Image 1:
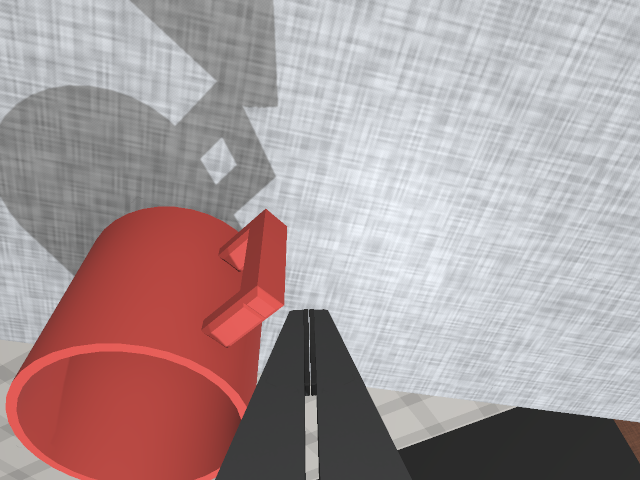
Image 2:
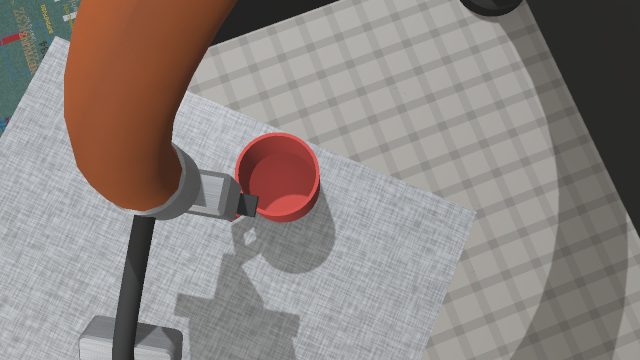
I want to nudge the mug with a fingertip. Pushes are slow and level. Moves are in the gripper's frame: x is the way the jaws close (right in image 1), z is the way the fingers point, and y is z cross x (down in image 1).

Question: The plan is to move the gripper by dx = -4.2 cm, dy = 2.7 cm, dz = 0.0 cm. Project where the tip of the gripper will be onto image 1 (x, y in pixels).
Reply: (191, 372)

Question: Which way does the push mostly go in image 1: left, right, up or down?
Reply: left

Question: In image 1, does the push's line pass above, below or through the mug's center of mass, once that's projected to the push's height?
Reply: Through it

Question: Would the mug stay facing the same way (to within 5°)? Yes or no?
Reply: Yes
